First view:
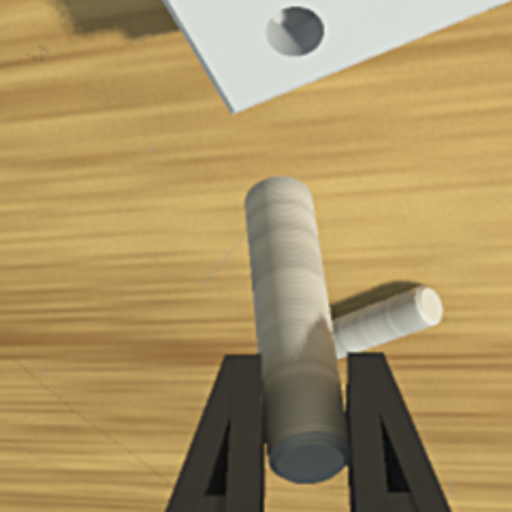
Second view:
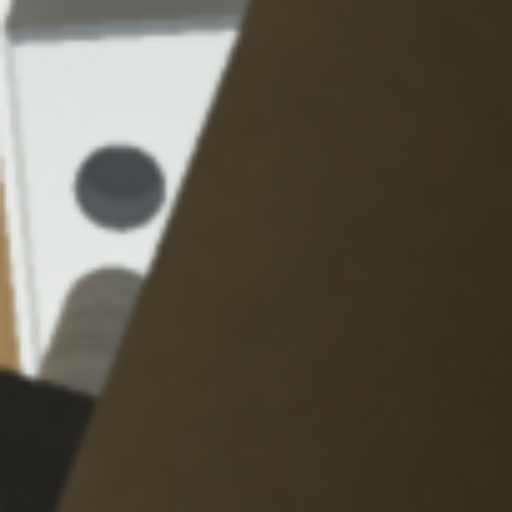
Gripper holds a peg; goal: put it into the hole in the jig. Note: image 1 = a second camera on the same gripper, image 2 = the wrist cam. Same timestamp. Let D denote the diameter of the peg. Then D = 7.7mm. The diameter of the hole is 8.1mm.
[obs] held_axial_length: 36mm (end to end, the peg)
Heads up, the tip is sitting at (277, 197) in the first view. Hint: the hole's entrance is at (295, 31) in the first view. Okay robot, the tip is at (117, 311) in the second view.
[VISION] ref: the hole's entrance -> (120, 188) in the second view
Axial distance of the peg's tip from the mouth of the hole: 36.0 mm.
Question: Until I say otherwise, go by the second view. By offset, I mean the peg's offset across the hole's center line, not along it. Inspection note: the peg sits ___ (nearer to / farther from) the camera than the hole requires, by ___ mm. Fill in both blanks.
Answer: Nearer to, 4 mm
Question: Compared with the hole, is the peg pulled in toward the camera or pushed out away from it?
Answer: Pulled in
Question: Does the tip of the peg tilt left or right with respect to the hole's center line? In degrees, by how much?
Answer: Right, 5°
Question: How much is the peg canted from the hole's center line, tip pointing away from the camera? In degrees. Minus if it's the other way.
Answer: -2
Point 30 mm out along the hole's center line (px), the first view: (307, 162)
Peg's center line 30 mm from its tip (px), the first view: (304, 411)
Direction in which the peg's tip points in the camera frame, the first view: [-0.09, -0.62, 0.78]
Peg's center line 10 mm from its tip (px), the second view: (98, 372)
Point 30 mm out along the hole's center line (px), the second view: (105, 324)
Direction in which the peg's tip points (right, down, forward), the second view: [0.13, -0.41, 0.90]
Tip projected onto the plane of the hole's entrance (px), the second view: (132, 149)
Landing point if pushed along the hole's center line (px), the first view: (268, 34)
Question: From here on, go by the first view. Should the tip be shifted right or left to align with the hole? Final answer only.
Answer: Right
